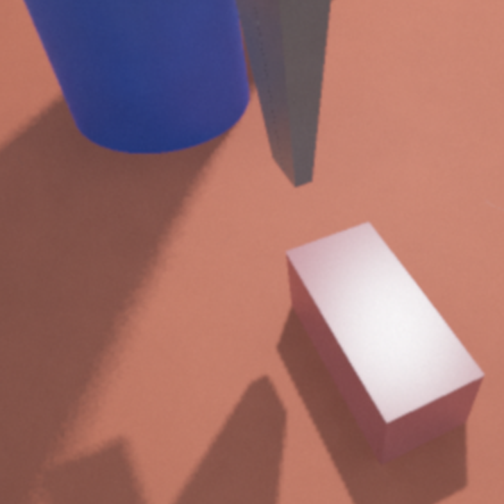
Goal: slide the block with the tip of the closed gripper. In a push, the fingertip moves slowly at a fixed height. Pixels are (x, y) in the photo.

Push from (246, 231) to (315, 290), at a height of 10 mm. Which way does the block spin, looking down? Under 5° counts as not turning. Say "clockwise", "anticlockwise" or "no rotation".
no rotation
